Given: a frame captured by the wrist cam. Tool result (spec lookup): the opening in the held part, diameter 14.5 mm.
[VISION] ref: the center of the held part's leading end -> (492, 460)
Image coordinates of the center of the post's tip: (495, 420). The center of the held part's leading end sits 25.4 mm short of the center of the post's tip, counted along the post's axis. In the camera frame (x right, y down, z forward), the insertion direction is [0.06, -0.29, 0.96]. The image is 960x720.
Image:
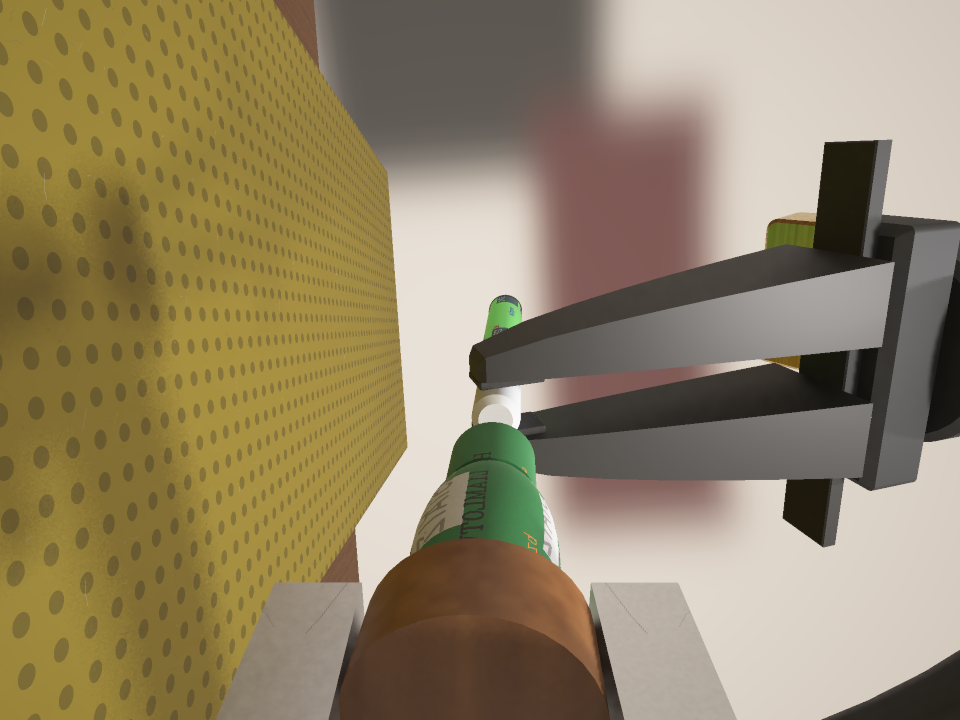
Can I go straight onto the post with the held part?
Yes. It's lined up and straight, so push it straight on.
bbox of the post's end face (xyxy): [478, 404, 512, 436]
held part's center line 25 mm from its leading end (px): (488, 517)
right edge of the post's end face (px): (512, 421)
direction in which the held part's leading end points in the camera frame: [0.06, -0.30, 0.95]
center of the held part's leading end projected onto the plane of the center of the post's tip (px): (496, 418)
